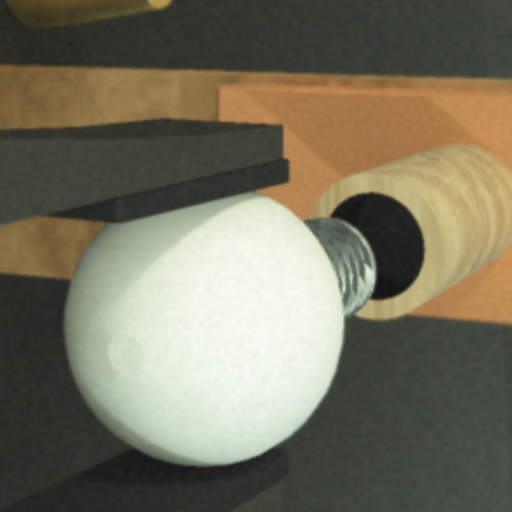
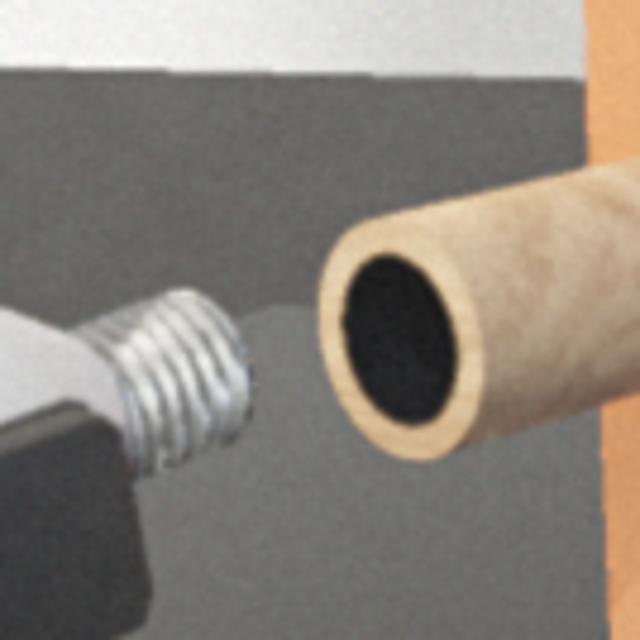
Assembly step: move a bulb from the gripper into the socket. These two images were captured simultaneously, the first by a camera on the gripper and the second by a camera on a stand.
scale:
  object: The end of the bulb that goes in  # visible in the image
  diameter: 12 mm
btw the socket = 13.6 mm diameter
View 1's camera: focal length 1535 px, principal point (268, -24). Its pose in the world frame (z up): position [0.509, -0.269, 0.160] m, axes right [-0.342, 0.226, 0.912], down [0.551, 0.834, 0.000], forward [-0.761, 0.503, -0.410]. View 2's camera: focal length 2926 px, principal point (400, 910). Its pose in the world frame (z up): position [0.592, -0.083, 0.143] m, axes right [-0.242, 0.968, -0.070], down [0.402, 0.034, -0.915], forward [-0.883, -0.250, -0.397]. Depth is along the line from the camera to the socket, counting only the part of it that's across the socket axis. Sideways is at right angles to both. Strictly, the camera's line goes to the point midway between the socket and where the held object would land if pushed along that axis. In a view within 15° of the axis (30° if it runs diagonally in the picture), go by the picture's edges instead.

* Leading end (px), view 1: (331, 266)
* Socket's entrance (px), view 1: (373, 246)
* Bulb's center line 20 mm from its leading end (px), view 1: (243, 304)
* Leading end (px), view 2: (204, 366)
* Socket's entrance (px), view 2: (398, 341)
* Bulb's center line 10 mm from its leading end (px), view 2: (98, 408)
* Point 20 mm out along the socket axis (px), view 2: (195, 396)
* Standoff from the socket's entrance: 1.8 cm
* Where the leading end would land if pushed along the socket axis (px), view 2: (390, 317)
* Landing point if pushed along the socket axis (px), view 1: (386, 241)

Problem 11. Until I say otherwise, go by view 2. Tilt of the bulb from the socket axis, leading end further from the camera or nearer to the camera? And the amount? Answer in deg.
0°

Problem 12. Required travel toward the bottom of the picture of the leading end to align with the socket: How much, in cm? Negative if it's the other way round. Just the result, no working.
0.2

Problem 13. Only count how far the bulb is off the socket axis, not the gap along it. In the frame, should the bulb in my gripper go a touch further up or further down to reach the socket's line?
down

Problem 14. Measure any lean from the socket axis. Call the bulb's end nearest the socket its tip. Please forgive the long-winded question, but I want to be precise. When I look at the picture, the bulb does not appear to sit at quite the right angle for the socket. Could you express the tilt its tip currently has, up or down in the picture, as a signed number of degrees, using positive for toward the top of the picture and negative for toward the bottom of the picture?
+5°

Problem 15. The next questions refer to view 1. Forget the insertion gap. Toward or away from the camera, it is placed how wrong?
Too much toward the camera

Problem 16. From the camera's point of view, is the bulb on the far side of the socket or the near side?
The near side

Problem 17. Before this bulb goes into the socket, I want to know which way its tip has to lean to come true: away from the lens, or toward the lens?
Away from the lens

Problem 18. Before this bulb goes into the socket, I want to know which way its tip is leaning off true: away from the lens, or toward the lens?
Toward the lens
